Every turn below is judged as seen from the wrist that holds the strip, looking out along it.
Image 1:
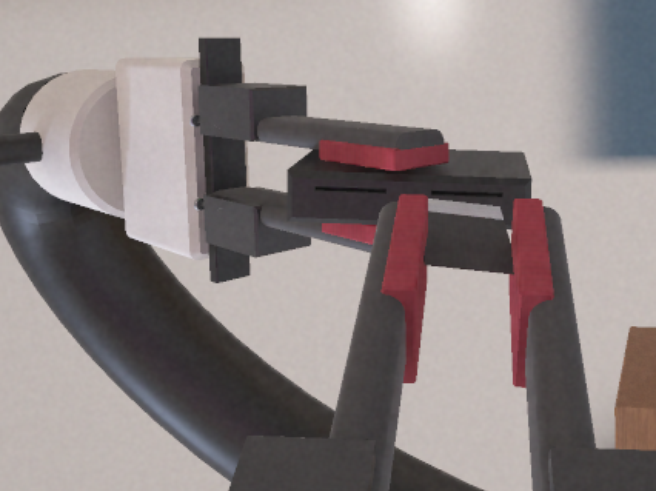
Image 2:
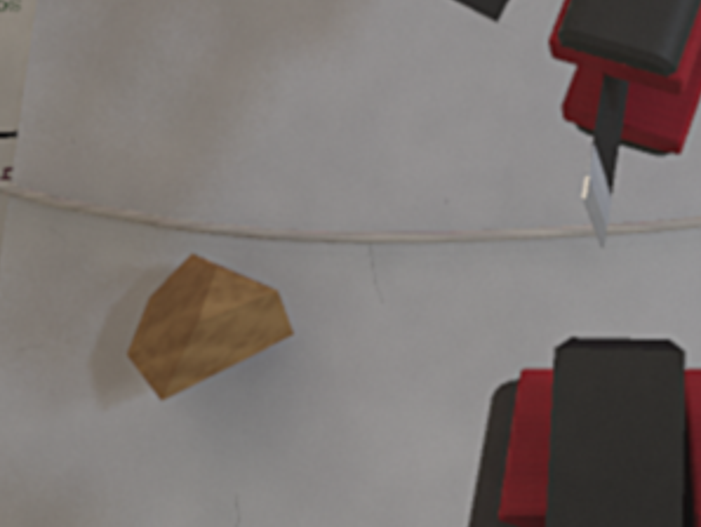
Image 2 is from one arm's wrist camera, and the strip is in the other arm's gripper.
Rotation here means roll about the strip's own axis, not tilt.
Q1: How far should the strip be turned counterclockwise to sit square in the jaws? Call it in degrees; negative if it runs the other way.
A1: 6.3
